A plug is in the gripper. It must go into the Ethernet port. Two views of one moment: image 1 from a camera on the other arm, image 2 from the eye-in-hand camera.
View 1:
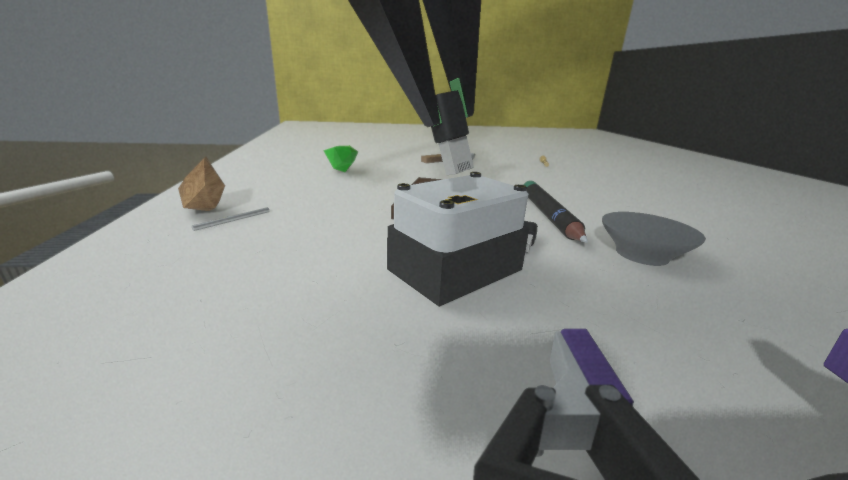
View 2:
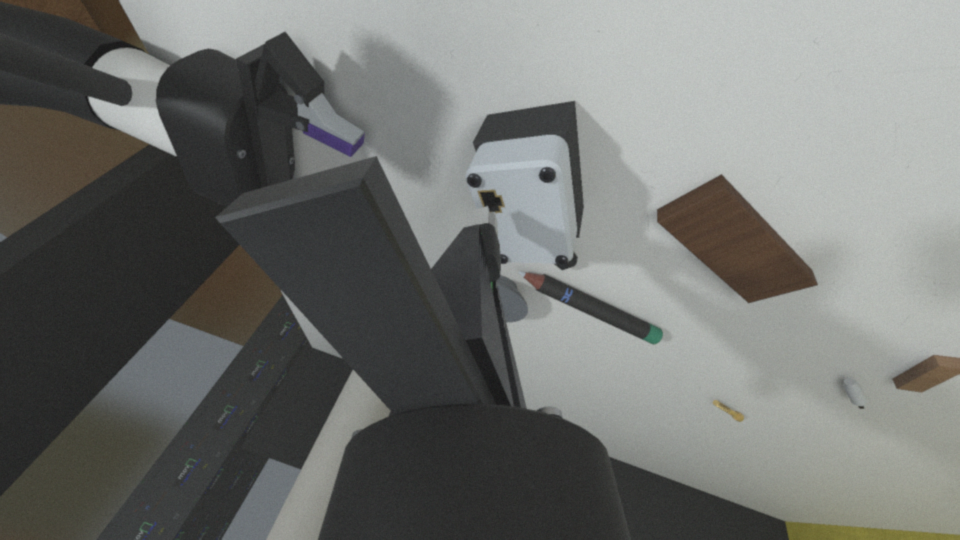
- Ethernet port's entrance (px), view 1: [461, 199]
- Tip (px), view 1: [460, 171]
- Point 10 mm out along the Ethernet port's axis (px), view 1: [463, 178]
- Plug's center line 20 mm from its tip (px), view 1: [449, 127]
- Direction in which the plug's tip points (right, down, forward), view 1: [0.26, 0.94, 0.24]
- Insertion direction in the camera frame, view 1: [-0.04, 0.91, 0.41]
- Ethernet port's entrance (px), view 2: [490, 202]
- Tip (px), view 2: [483, 218]
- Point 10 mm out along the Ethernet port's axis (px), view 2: [484, 216]
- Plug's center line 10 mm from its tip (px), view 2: [483, 231]
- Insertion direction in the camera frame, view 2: [0.28, -0.77, 0.58]
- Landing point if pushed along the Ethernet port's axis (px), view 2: [491, 199]
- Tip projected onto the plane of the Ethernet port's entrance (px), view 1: [457, 199]
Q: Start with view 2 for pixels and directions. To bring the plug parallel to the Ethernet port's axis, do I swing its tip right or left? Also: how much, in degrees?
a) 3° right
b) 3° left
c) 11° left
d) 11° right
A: d
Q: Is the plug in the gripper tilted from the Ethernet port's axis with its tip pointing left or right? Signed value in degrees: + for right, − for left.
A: -11
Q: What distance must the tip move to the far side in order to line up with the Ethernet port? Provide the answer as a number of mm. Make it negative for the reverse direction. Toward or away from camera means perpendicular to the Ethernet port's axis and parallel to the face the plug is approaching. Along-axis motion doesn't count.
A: +2
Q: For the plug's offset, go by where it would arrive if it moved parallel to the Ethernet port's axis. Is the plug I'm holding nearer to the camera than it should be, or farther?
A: It's nearer than it should be.
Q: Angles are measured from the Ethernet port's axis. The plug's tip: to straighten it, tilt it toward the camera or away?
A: Toward, by 17°.
